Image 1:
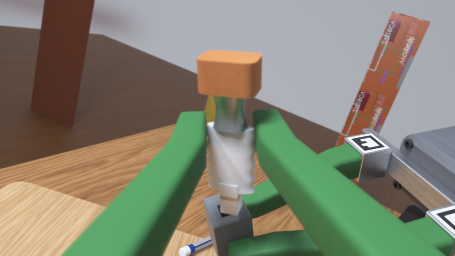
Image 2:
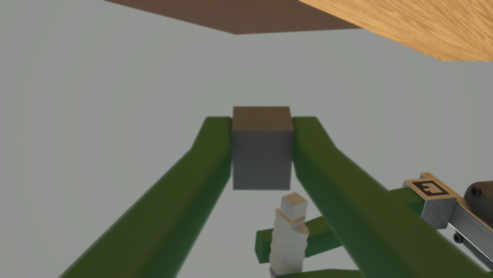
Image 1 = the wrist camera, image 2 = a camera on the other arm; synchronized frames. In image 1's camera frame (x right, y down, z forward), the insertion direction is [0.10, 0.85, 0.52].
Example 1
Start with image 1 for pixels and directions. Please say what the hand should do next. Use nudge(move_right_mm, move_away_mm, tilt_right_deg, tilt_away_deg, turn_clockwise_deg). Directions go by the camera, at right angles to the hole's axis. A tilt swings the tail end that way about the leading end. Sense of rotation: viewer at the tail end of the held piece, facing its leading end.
nudge(-1.2, 9.9, -5, -6, -34)
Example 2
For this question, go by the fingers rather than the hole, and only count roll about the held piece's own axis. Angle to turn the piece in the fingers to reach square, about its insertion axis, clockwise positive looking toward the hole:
-20°
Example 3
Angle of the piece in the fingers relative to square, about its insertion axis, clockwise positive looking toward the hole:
+20°
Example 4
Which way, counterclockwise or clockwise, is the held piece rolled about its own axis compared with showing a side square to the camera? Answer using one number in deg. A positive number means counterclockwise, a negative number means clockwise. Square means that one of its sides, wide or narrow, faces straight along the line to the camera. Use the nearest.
-18
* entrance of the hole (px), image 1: [228, 208]
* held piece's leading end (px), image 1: [231, 208]
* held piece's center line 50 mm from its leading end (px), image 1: [229, 68]
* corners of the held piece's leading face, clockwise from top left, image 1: [225, 202], [242, 205], [237, 216], [220, 212]
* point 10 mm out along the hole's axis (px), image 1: [225, 189]
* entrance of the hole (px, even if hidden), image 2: [265, 177]
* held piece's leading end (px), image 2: [294, 198]
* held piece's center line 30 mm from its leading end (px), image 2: [284, 269]
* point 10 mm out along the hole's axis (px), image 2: [264, 201]
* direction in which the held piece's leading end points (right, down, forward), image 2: [0.08, -0.90, -0.42]
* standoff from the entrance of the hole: 9.3 mm
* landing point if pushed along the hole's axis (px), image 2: [296, 175]
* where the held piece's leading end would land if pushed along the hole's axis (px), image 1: [234, 227]
